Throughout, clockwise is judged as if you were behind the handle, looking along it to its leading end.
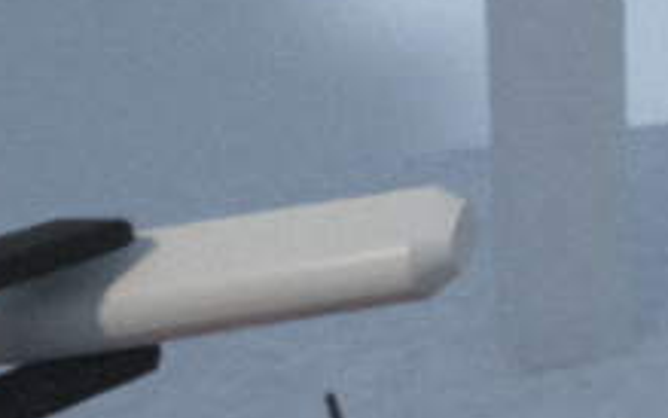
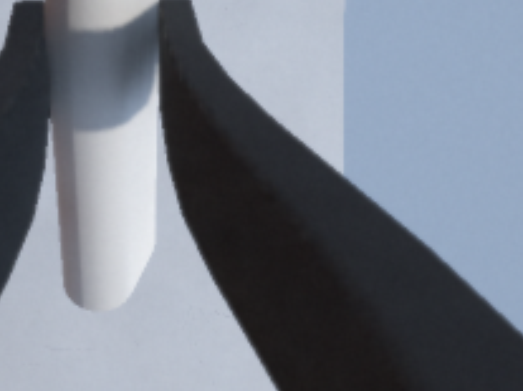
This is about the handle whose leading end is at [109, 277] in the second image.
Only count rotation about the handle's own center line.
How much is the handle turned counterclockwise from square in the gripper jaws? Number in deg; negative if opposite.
-26
